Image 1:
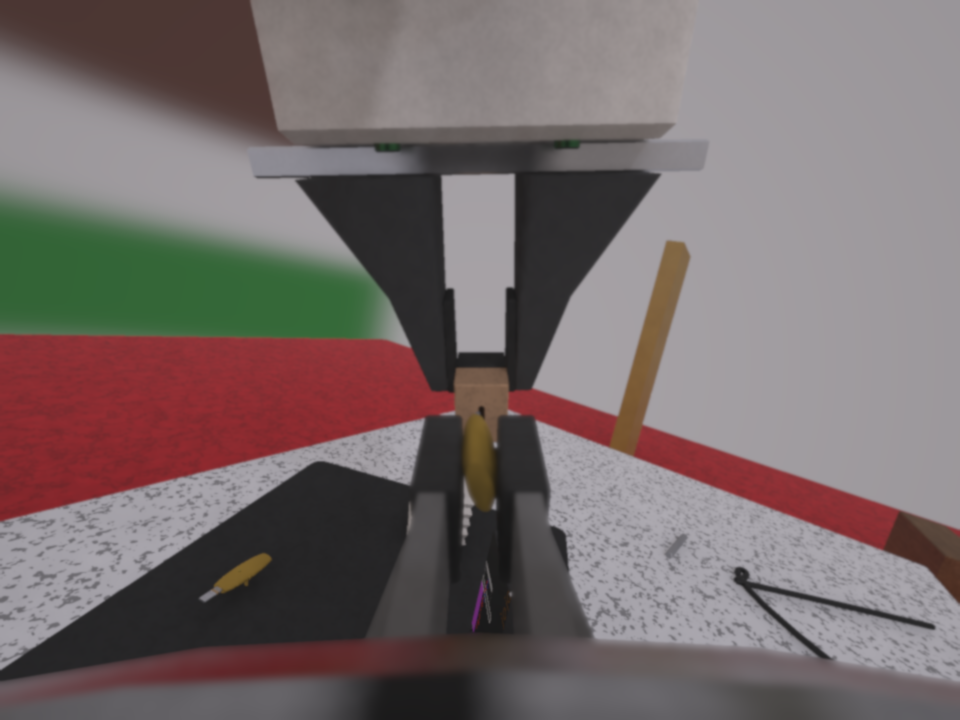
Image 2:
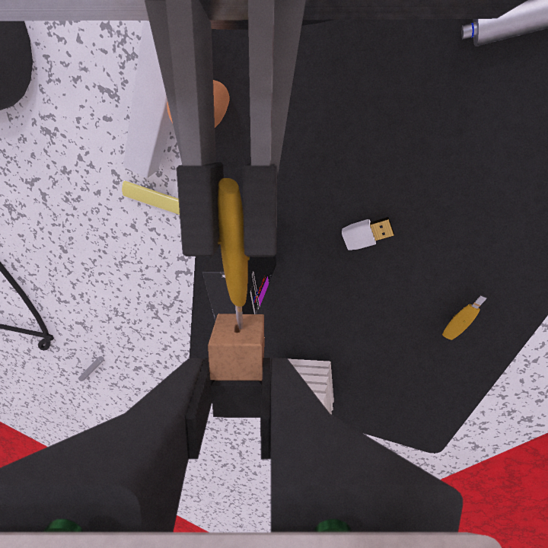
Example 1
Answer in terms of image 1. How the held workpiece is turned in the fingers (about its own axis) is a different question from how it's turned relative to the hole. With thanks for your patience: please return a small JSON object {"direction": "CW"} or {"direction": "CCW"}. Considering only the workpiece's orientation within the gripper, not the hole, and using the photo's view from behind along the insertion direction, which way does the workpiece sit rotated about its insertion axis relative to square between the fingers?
{"direction": "CCW"}
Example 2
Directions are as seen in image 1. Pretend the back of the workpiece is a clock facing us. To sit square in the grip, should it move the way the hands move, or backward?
It should move the way the hands move, 16°.
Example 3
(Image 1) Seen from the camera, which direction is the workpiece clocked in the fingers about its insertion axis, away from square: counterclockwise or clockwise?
counterclockwise
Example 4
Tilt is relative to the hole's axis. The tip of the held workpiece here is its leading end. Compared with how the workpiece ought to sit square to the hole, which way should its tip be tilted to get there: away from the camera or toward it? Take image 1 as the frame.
Toward it
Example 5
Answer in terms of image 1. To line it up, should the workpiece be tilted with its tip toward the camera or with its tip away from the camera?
Tilt it 16° with its tip toward the camera.
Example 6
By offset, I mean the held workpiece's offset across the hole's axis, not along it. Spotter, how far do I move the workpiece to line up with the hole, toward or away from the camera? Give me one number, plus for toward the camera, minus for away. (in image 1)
+1.0 mm
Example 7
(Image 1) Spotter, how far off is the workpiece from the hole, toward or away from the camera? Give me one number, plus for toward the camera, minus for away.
-1.0 mm
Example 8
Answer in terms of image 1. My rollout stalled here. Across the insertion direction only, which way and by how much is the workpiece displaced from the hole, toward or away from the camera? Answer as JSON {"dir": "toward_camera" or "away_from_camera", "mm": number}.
{"dir": "away_from_camera", "mm": 1.0}
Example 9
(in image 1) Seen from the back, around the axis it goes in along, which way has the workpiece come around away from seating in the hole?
Counterclockwise
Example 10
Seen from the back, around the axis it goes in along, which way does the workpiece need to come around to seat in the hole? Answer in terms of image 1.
Clockwise
